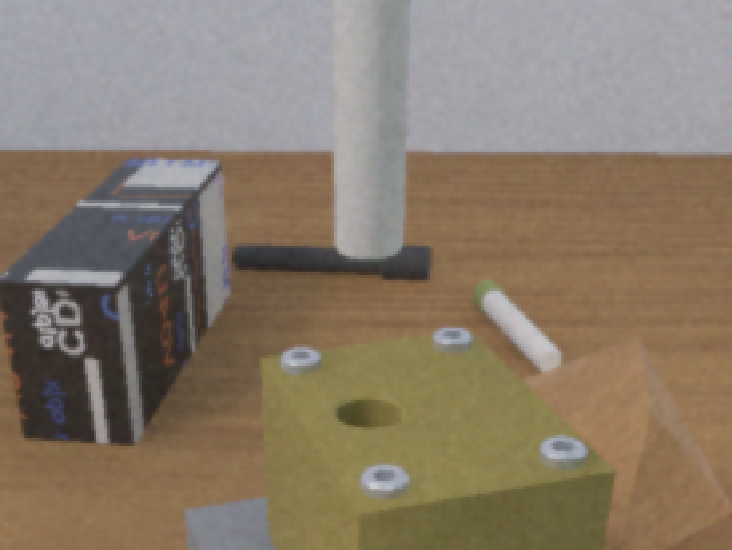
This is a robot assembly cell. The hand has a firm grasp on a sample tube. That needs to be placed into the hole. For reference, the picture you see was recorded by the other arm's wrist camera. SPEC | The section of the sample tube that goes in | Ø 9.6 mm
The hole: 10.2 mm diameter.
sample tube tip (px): (369, 248)
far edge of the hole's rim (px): (369, 396)
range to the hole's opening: 18.1 cm
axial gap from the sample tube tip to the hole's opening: 25 mm
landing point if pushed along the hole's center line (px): (366, 409)
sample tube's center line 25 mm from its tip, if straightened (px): (371, 53)
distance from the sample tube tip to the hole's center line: 1 mm
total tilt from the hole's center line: 0°
